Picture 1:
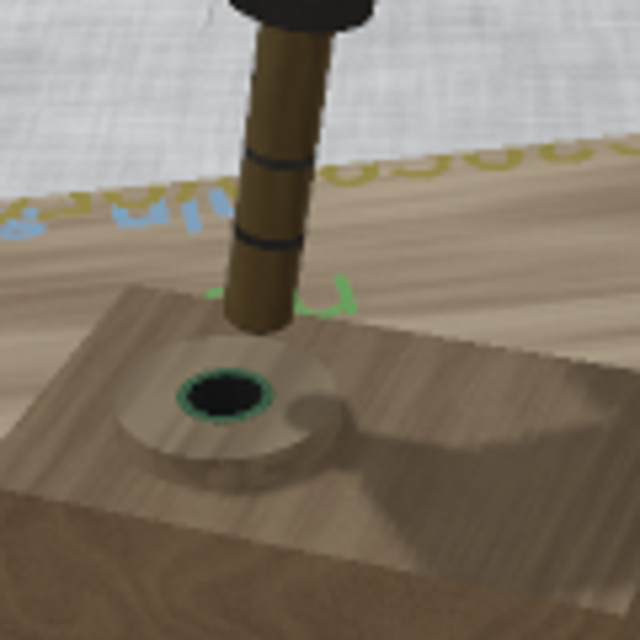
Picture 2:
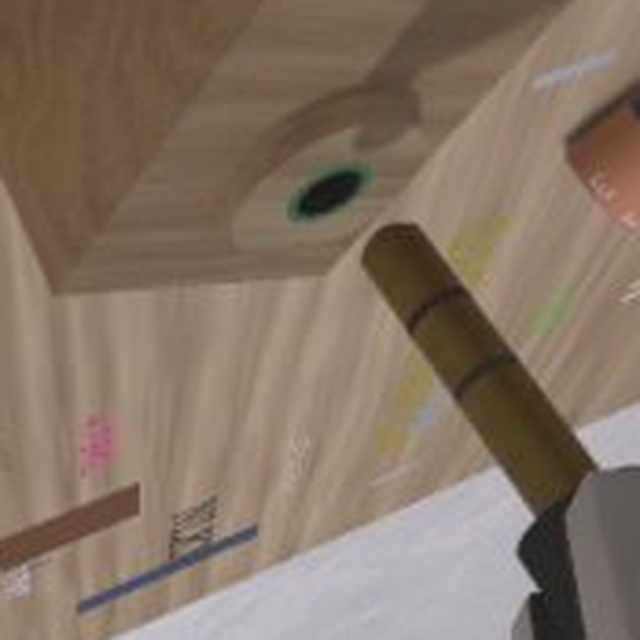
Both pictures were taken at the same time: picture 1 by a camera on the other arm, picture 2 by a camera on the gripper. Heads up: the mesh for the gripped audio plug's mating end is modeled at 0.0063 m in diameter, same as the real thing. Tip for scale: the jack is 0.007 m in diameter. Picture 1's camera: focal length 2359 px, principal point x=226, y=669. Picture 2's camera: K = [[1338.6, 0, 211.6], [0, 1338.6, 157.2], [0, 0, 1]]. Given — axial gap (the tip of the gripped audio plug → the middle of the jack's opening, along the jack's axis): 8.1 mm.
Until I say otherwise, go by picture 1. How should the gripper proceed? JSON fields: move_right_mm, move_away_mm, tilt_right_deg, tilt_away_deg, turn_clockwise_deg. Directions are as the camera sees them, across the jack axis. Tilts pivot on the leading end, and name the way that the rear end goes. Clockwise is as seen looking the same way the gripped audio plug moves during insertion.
{"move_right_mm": -3.2, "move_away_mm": 0.8, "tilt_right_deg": -9, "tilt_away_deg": -1, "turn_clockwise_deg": 0}

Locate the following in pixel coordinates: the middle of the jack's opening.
x=225, y=395

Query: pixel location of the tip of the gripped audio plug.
x=256, y=322

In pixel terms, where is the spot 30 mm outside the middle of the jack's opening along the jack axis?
x=207, y=93

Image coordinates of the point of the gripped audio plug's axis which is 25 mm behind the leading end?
x=292, y=59

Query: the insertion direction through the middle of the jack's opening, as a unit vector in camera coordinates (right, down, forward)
[0.05, 0.76, 0.64]

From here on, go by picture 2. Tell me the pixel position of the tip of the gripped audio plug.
x=386, y=240

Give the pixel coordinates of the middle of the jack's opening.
x=329, y=193

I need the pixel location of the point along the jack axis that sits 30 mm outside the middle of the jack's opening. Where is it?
x=494, y=470

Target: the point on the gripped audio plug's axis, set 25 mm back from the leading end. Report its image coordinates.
x=545, y=462

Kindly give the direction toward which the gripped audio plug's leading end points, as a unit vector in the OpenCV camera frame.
[-0.42, -0.66, 0.62]

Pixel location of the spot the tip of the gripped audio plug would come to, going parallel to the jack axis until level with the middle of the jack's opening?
x=344, y=171

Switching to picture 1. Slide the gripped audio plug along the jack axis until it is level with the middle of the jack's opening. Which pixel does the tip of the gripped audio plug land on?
x=260, y=398

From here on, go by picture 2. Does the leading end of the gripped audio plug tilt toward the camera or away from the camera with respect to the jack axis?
Away

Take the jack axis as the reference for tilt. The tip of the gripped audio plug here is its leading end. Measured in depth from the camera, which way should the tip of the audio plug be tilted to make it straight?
Toward the camera

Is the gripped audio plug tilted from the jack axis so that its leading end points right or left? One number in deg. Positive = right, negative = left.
-4

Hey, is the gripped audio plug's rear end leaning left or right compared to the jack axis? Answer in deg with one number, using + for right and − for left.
4

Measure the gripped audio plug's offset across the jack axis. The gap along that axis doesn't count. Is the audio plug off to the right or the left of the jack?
It's off to the right.
